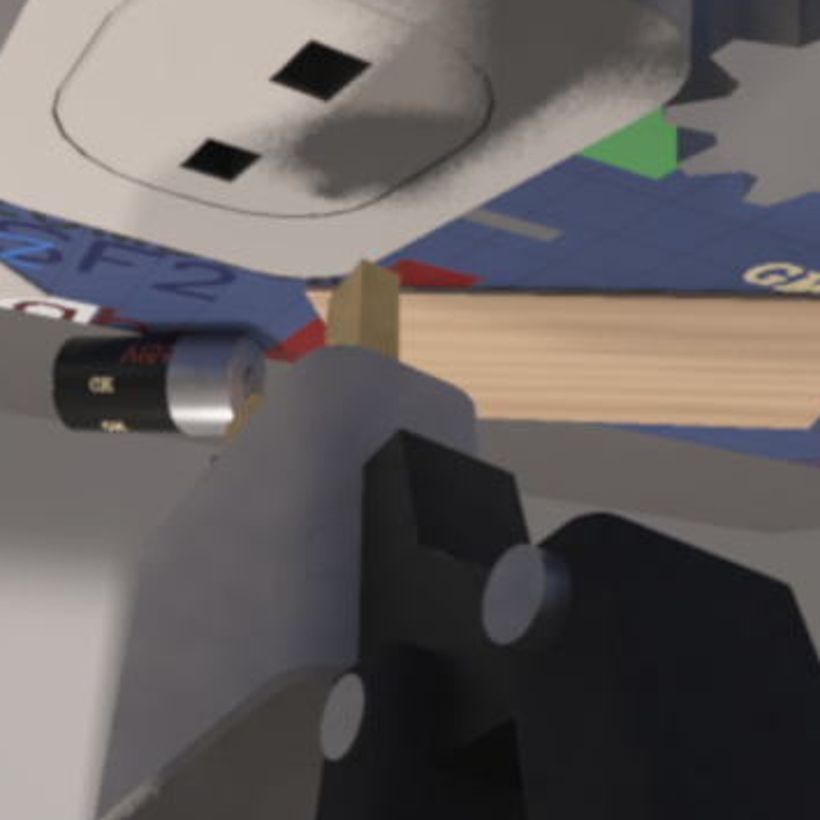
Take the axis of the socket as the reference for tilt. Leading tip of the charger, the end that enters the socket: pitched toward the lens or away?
Away
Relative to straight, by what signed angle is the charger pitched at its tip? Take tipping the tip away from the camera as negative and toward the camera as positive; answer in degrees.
-26.6°
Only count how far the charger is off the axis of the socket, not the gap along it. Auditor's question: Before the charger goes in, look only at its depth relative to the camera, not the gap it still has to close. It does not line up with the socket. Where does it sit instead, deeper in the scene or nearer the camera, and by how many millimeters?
Deeper in the scene, 7.9 mm
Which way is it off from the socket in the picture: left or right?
Right
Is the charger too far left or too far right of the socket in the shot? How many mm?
Right, 6.2 mm
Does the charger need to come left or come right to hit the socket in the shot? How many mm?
Left, 6.2 mm
